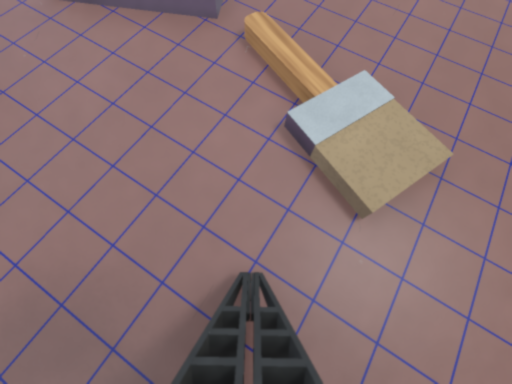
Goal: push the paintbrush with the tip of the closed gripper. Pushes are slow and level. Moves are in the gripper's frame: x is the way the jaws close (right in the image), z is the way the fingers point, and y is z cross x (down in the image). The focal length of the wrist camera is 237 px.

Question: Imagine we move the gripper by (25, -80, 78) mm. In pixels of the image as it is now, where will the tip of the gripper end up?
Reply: (296, 88)

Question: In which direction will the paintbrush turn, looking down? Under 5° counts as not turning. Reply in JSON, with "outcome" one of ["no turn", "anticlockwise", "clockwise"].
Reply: {"outcome": "clockwise"}
